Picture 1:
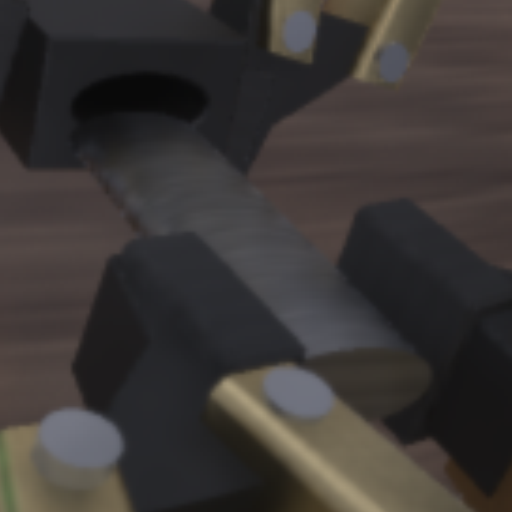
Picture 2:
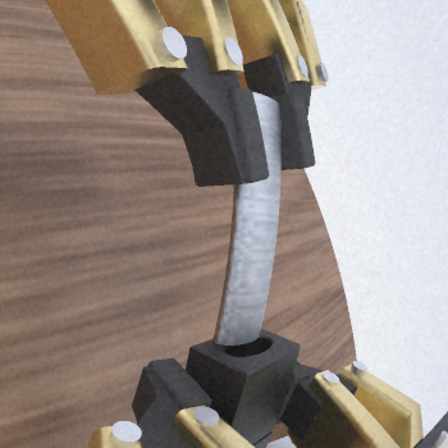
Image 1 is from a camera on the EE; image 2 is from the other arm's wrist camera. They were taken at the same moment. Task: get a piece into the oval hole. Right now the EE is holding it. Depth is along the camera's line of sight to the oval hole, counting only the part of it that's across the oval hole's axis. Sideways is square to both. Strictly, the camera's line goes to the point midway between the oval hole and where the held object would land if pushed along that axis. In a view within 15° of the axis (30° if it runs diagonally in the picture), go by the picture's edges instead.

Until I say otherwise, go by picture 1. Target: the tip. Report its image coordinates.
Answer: [136, 141]

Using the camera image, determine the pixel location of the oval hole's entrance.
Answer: [142, 106]

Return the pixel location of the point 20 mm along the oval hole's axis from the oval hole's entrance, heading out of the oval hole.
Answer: [226, 186]

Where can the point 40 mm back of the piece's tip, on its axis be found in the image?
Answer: [310, 341]

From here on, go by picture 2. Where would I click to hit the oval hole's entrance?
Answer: [249, 345]

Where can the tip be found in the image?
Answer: [237, 337]

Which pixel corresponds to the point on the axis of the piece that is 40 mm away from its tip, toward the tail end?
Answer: [259, 132]

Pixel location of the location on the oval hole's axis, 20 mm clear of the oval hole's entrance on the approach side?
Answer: [266, 242]

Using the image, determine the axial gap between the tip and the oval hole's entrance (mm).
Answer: 0 mm

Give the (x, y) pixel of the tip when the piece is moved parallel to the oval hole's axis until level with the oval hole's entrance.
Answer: [236, 339]

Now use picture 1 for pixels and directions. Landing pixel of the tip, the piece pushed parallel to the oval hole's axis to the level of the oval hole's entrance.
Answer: [135, 139]

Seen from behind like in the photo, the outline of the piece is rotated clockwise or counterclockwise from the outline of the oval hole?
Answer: clockwise

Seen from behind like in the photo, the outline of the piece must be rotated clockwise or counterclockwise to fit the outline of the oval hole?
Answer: counterclockwise

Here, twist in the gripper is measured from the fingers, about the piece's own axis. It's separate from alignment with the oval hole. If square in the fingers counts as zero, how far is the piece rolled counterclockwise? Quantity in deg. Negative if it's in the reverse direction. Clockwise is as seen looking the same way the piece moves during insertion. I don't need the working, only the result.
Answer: -2

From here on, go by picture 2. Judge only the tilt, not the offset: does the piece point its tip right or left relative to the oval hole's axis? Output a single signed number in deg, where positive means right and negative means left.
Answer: -1
